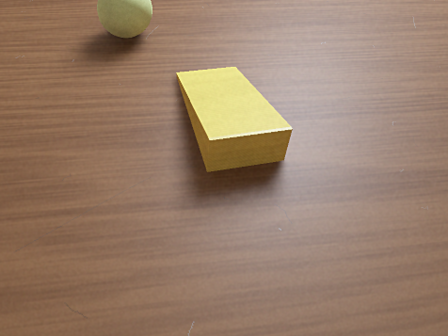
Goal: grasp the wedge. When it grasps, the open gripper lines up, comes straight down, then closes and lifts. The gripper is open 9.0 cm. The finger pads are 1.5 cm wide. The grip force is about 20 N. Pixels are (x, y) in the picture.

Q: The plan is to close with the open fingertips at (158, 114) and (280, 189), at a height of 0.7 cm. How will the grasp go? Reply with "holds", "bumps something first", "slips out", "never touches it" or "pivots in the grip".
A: slips out
